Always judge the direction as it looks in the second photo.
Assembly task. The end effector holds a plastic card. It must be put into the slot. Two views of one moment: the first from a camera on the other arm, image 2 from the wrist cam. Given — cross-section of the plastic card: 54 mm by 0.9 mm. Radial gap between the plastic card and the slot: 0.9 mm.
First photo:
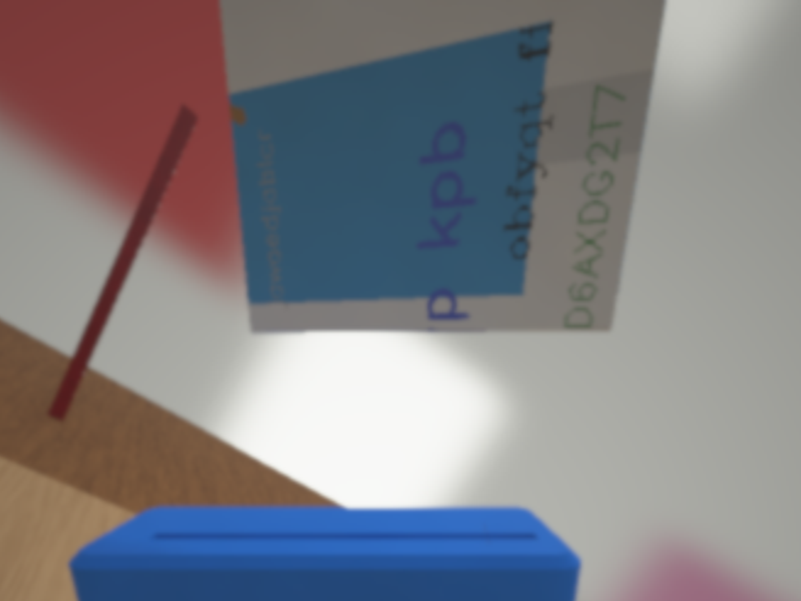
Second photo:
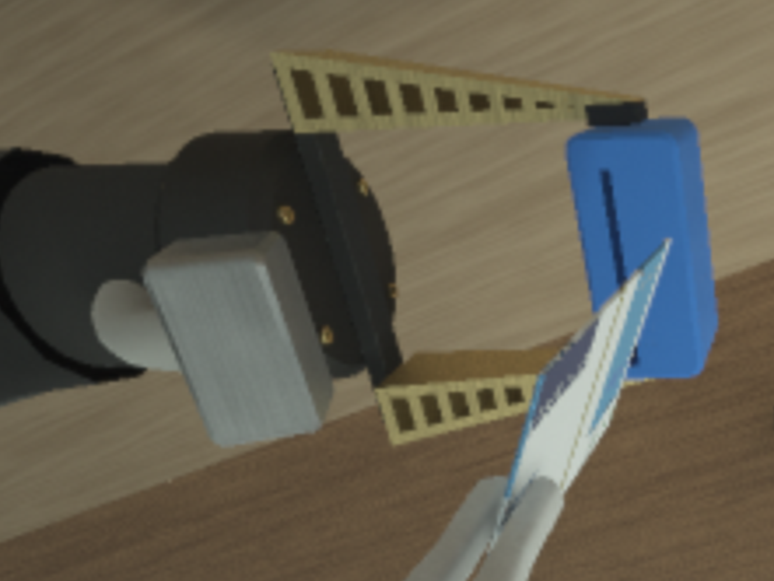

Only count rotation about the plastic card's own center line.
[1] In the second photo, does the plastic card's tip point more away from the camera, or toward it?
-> away
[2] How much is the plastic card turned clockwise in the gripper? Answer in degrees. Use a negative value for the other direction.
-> +23
